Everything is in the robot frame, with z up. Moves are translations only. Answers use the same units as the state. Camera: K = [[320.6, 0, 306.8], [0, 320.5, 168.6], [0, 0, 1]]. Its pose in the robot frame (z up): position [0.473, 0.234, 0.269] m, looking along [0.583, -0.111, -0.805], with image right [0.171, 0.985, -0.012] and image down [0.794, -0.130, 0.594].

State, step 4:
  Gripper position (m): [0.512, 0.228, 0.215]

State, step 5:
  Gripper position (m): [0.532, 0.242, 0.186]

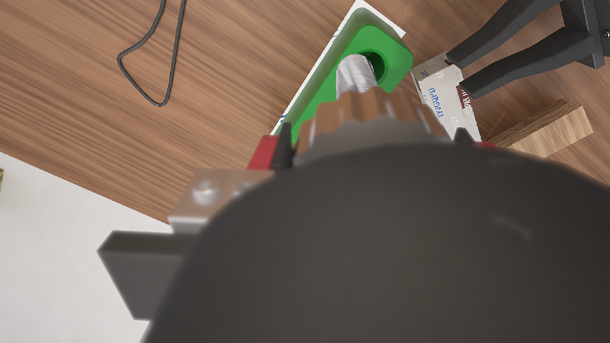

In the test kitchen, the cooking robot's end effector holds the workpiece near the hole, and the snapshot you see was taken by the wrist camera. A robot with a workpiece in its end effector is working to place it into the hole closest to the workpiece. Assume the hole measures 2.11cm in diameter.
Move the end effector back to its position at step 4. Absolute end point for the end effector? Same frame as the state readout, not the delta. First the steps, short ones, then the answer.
Now at [0.532, 0.242, 0.186]
Move by [-0.020, -0.014, 0.029]
x: 0.532 - 0.020 = 0.512
y: 0.242 - 0.014 = 0.228
z: 0.186 + 0.029 = 0.215
=> [0.512, 0.228, 0.215]

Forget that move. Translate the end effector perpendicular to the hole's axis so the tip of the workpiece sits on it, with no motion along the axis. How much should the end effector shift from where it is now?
[0.008, 0.009, 0.001]
